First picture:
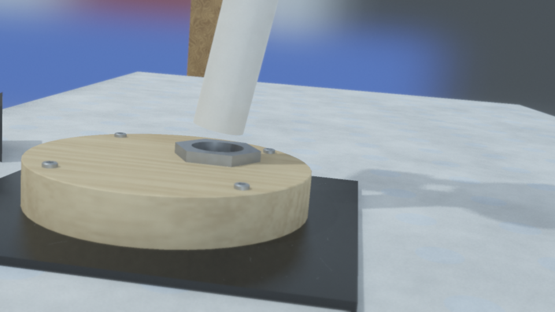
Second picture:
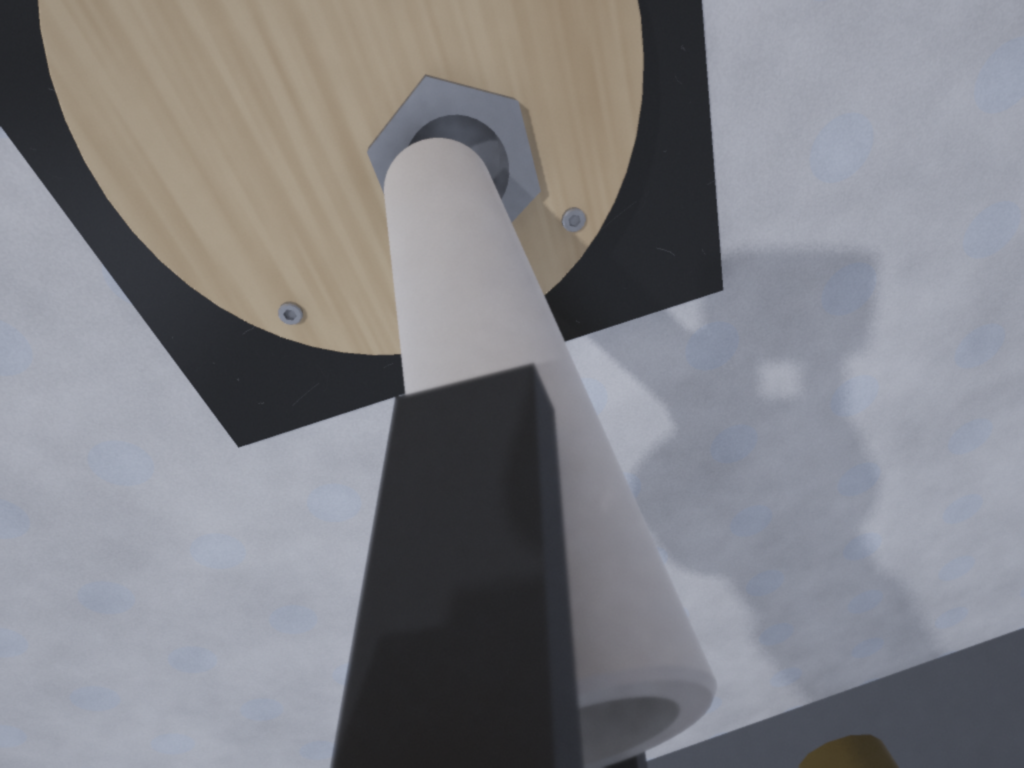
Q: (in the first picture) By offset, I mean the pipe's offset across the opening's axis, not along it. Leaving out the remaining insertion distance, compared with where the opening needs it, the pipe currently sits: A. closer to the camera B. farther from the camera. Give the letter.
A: A
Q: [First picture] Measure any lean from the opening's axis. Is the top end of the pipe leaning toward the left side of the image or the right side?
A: Right side
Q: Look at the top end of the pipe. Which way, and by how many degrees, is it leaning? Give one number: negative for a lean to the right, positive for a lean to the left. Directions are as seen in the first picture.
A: -10°
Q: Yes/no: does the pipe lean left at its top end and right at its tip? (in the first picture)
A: no
